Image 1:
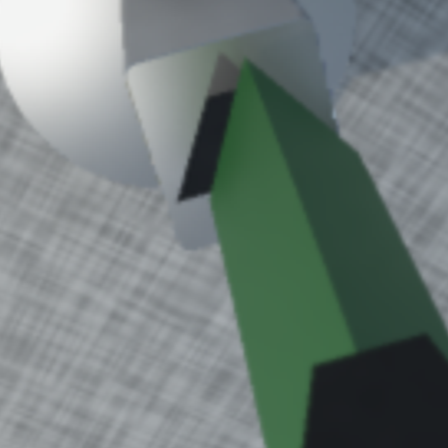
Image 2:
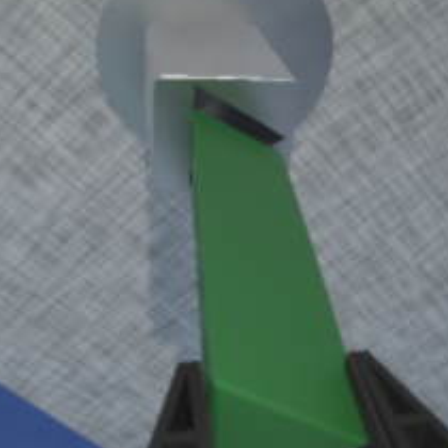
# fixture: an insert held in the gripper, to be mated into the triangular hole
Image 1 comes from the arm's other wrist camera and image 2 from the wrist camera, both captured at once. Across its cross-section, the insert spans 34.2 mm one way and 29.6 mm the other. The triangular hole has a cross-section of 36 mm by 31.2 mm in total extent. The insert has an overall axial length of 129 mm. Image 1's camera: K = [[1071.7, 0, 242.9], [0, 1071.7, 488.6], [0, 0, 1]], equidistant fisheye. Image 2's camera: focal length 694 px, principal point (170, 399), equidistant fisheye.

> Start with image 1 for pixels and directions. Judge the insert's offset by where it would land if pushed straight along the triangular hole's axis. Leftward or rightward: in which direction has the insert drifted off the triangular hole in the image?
Rightward
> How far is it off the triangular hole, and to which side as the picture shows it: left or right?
5.6 mm to the right
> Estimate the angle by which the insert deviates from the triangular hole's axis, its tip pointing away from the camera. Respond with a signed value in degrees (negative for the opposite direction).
-3.3
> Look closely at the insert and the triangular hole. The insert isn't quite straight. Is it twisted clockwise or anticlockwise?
anticlockwise
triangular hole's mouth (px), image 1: (244, 138)
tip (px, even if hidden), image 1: (270, 135)
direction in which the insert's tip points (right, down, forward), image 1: [-0.13, -0.68, 0.72]
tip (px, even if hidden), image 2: (221, 152)
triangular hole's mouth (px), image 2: (224, 136)
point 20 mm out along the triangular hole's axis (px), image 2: (232, 161)
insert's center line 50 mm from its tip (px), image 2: (233, 227)
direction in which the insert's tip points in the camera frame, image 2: [0.00, -0.69, 0.72]
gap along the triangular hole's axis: 0.7 mm
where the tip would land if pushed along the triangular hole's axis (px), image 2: (221, 152)
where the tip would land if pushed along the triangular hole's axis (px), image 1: (270, 134)
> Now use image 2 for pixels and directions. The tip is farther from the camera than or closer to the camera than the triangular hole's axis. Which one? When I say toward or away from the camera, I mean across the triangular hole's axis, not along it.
farther
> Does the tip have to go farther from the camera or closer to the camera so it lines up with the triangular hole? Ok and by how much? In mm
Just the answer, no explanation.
closer, 5.1 mm
